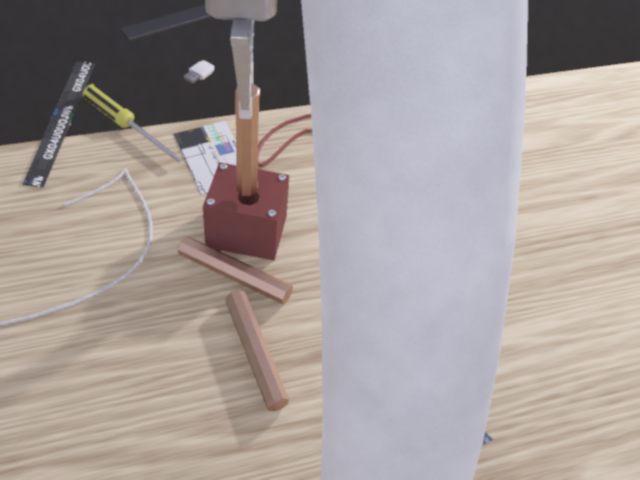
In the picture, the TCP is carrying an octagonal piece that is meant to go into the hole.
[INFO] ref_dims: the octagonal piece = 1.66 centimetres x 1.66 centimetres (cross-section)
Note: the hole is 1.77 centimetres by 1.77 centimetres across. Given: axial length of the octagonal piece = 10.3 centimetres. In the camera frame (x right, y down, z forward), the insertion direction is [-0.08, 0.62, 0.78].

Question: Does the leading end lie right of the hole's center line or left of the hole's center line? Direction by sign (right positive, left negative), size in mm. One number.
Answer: -1.2
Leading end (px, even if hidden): (247, 188)
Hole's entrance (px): (248, 196)
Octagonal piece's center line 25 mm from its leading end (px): (247, 167)
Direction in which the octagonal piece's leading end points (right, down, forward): [-0.08, 0.62, 0.78]
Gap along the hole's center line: 9.0 mm
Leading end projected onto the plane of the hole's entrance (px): (246, 195)
